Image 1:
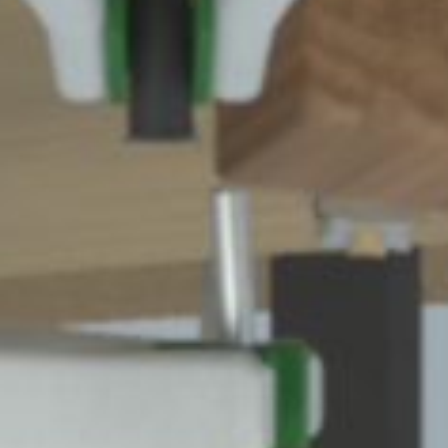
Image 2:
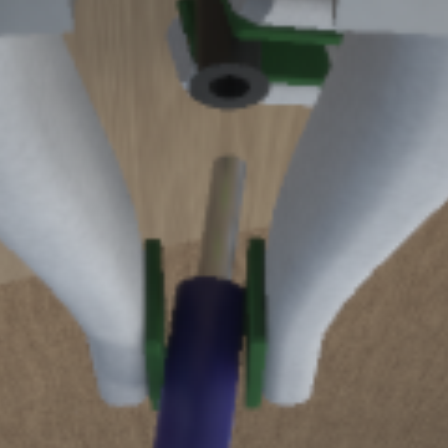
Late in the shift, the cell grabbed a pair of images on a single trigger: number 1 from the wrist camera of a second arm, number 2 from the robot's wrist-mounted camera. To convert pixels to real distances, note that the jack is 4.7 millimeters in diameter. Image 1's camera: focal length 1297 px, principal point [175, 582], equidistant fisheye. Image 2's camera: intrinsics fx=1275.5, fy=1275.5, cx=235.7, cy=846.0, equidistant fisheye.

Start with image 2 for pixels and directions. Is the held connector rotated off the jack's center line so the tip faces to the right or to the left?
Right

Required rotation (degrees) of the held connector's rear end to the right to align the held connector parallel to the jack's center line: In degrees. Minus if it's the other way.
+7

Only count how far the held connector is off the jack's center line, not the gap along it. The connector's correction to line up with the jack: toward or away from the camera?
Toward

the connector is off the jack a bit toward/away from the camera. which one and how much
away, 7.6 mm
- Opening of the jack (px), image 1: [161, 139]
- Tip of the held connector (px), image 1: [226, 186]
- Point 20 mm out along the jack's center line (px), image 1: [165, 318]
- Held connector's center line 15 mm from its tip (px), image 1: [234, 322]
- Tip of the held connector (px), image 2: [230, 161]
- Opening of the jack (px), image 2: [229, 86]
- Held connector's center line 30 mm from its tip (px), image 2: [198, 389]
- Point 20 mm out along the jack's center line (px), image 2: [231, 233]
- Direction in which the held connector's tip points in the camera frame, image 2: [0.11, -0.99, 0.04]
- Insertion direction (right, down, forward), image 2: [-0.01, -1.00, 0.04]
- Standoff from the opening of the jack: 5.6 mm
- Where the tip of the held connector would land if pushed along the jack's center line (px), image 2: [229, 123]
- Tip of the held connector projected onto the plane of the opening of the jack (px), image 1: [225, 135]

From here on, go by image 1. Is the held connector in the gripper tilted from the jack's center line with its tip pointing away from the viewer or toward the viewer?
Toward

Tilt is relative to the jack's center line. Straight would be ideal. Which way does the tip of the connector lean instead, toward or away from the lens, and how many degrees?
Toward the lens, 7°
